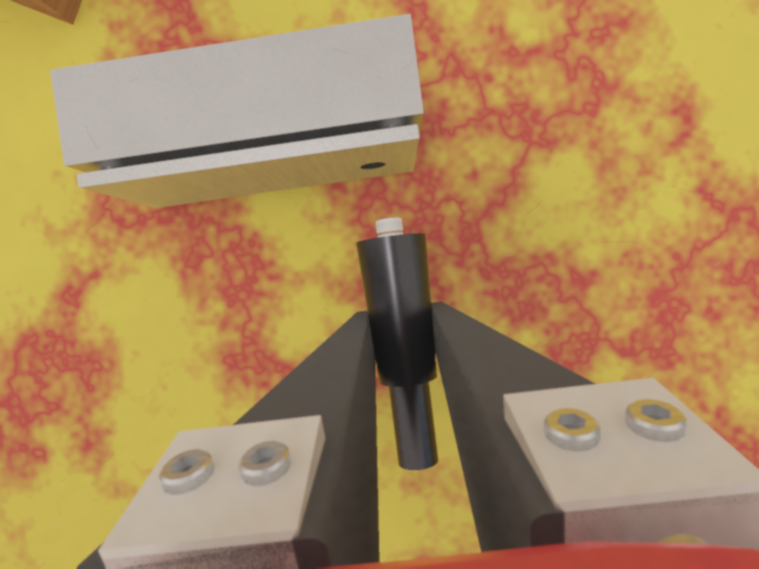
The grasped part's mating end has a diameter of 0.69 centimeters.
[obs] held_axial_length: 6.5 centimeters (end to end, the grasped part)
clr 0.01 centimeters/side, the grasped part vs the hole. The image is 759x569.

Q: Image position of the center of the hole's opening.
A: [372, 165]
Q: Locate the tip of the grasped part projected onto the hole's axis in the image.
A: [380, 223]
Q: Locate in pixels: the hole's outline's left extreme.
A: [359, 167]
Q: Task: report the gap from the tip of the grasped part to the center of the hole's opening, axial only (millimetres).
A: 15.9 mm
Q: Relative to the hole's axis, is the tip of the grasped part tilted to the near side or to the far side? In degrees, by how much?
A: 0°
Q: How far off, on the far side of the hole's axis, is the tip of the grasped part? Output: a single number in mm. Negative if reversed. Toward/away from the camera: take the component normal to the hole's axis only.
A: -4.4
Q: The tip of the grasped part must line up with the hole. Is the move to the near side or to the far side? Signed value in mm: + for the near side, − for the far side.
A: -4.4
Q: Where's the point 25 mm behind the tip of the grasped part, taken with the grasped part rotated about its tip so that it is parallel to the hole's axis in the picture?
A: [400, 312]
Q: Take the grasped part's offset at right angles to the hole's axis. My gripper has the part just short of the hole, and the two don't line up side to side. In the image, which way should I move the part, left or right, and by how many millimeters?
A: Left, 2.3 mm
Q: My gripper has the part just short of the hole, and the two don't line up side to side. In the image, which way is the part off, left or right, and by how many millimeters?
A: Right, 2.3 mm
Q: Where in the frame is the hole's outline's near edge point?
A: [372, 162]
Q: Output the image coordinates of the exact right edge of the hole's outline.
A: [385, 164]
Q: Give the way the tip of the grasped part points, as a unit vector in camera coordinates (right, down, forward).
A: [-0.12, -0.99, -0.01]
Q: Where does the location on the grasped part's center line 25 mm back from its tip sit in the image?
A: [399, 312]
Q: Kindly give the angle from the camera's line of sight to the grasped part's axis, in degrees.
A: 83°
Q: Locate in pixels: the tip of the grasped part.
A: [388, 220]
